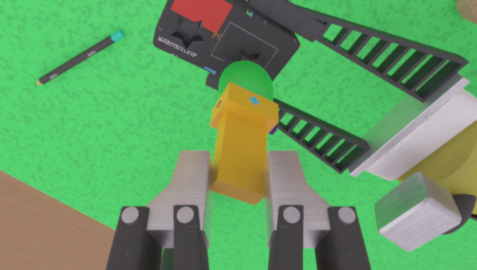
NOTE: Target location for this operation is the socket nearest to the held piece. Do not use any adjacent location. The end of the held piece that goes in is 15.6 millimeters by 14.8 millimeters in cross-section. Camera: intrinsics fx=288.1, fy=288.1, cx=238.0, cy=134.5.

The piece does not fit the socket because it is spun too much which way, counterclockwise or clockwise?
counterclockwise
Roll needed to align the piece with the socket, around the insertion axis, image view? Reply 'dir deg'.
cw 5
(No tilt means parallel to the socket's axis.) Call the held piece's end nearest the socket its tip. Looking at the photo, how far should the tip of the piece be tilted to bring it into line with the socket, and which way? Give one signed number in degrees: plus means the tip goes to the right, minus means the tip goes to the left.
-12°
